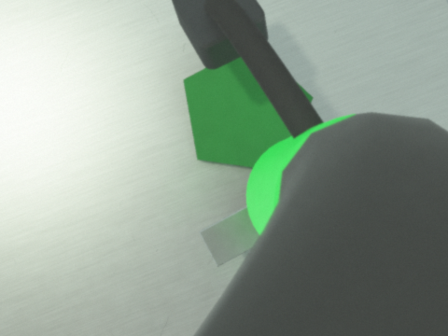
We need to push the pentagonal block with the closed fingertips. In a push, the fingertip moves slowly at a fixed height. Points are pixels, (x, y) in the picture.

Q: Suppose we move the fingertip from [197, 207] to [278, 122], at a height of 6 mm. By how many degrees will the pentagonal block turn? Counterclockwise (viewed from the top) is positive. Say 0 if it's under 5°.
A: 36
